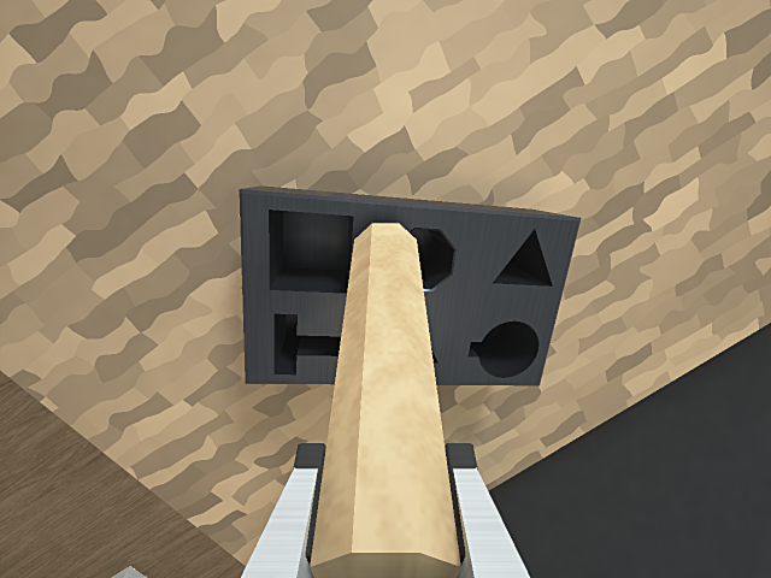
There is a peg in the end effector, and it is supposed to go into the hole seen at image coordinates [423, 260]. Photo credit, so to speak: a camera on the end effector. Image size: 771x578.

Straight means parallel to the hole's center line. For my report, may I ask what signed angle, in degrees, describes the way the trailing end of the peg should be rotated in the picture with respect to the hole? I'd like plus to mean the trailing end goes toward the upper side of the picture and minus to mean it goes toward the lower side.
+20°
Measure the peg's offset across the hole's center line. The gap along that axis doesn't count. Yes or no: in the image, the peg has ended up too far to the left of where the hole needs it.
Yes
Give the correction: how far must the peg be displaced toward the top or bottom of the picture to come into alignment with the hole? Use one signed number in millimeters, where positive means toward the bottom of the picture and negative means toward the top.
+8.4 mm
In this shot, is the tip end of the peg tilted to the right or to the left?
It's tilted to the right.
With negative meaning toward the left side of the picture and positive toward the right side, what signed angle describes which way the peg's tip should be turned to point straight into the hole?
-7°
